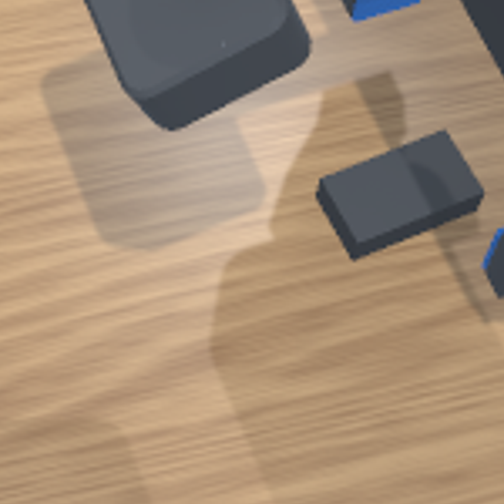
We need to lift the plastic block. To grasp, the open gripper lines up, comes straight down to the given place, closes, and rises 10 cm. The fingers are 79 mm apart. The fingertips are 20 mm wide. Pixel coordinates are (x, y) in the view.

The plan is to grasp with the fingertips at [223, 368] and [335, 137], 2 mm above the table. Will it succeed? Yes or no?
No
